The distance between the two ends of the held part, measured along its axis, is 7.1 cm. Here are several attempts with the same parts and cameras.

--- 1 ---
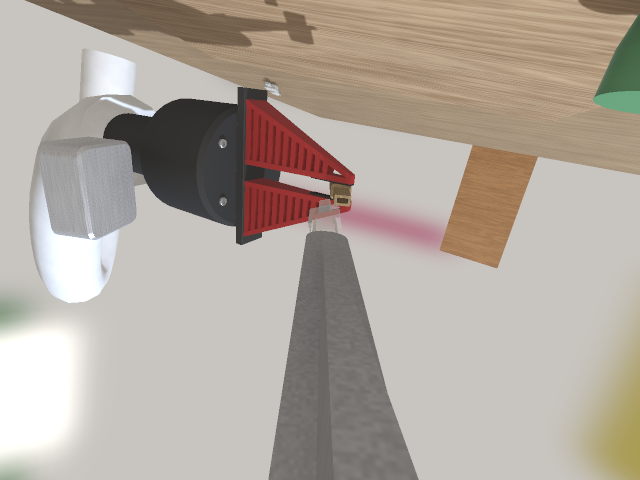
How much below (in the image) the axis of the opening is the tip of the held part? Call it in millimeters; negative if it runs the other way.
-0.4
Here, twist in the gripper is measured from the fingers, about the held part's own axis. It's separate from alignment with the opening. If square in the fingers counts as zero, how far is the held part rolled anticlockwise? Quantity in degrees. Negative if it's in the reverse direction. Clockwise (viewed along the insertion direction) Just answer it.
17
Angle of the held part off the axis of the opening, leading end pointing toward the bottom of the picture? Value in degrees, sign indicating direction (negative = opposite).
0
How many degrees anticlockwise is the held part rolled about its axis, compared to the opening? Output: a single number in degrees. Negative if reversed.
17
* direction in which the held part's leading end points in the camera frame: [0.01, -0.36, 0.93]

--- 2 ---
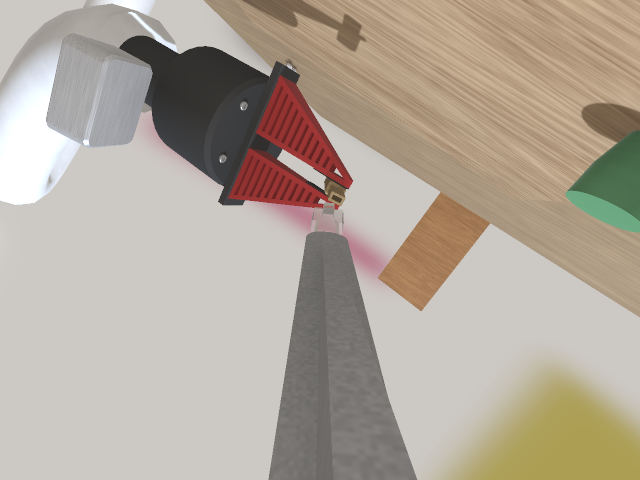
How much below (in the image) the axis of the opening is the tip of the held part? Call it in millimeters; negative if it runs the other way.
-1.9
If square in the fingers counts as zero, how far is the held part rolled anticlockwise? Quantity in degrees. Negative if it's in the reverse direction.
0
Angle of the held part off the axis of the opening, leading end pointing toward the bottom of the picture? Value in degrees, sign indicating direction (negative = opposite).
1
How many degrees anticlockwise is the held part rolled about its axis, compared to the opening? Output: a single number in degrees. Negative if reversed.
21
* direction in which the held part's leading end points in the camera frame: [0.05, -0.34, 0.94]

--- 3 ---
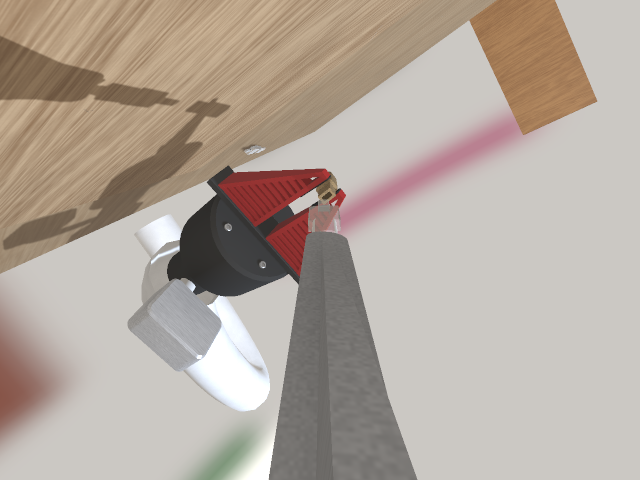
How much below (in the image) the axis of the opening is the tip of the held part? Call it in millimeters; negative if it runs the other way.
-1.0
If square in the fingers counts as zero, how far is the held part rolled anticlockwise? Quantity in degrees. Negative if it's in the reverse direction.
8
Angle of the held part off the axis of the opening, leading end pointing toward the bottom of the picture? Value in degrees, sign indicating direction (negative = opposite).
-1
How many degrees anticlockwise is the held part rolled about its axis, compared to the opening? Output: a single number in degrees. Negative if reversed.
-36
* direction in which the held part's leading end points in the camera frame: [0.00, -0.36, 0.93]
